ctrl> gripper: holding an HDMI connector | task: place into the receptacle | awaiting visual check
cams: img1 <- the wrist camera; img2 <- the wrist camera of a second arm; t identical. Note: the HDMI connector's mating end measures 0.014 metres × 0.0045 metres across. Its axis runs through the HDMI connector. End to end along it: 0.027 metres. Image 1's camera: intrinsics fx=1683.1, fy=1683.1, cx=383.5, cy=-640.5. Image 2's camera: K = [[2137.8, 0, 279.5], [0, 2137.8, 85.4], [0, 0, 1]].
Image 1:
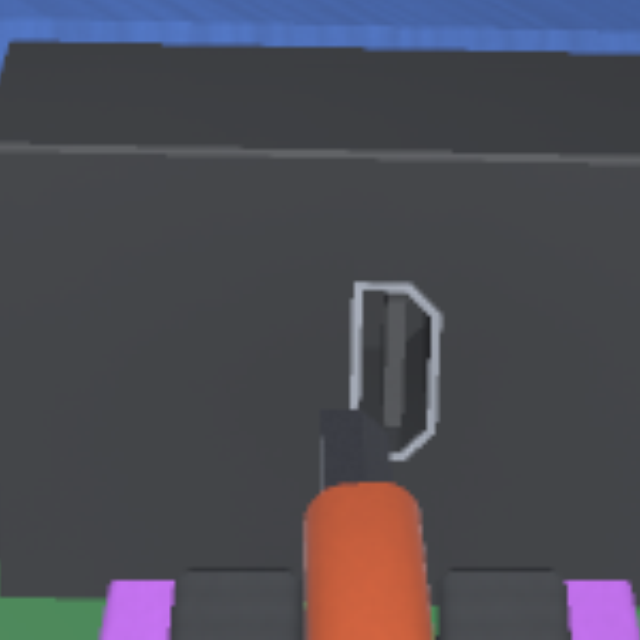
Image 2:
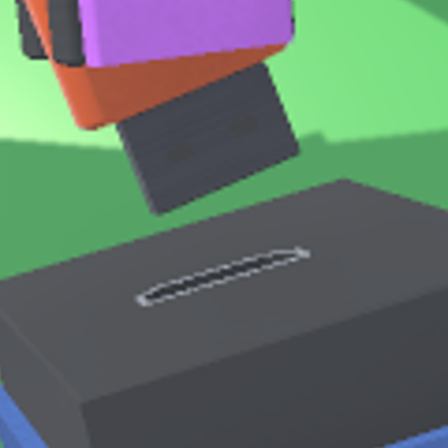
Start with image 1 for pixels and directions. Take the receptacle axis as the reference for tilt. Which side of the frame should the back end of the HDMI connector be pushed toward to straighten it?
Left
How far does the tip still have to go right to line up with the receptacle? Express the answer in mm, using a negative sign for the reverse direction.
2.7
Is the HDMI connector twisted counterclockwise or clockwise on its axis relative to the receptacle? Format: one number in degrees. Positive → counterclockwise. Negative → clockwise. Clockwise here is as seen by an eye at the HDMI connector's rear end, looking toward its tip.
1.6
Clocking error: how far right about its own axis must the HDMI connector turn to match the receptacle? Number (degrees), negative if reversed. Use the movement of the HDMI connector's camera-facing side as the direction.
1.6
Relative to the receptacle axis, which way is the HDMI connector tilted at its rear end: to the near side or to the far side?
Near side
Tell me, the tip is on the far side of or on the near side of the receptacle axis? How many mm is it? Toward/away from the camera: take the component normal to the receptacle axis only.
Far side, 1.8 mm
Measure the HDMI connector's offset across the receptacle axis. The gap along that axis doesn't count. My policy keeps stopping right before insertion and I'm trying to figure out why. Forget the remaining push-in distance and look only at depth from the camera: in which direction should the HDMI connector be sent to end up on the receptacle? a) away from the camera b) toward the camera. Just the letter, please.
b
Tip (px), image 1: (354, 499)
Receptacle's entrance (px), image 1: (394, 373)
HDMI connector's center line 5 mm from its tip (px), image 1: (358, 564)
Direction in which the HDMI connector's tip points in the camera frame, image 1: [-0.07, -0.15, 0.99]
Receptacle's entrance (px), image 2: (220, 275)
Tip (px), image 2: (224, 184)
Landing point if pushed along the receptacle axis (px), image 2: (247, 273)
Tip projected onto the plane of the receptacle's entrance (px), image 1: (356, 393)
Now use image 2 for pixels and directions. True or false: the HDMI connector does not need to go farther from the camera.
False
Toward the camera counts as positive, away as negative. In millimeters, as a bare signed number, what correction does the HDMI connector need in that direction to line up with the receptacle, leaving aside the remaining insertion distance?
-2.2
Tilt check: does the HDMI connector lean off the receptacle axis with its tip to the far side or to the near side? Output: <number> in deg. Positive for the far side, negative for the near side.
-2.0
